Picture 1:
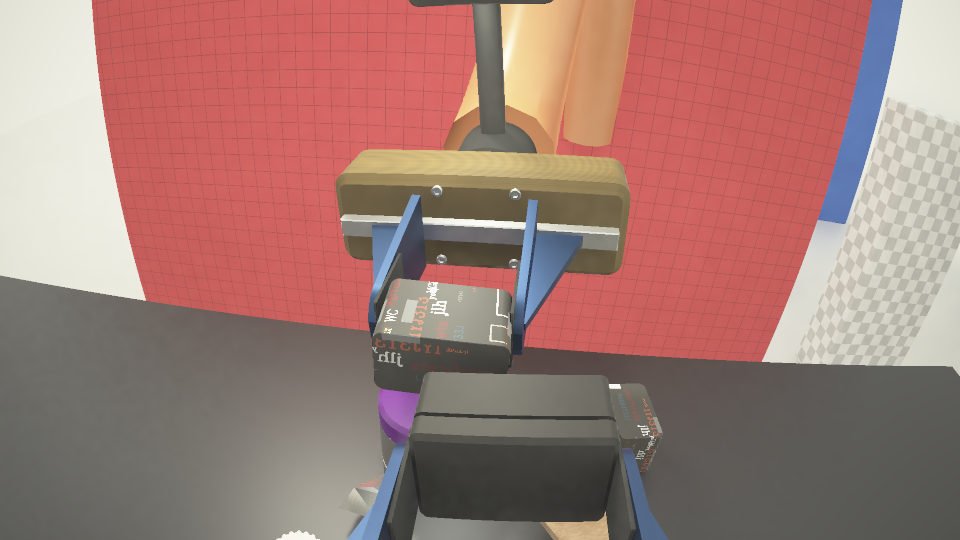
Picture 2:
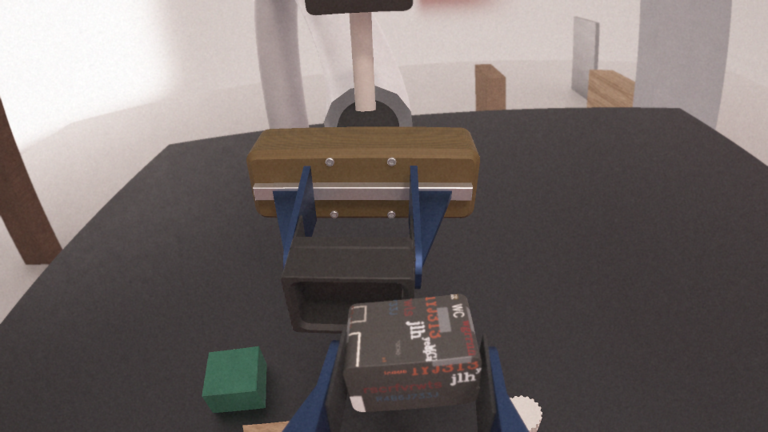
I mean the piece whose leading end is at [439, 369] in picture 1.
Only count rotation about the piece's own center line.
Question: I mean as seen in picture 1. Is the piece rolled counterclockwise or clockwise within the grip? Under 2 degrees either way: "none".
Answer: clockwise

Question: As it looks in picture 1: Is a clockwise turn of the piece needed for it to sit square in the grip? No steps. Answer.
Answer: no

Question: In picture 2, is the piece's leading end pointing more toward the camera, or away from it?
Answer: away

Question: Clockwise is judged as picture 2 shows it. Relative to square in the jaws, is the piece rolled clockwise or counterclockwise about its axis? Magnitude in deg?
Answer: 6.0 degrees counterclockwise

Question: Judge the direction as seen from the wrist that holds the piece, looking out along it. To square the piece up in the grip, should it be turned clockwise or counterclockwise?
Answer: clockwise
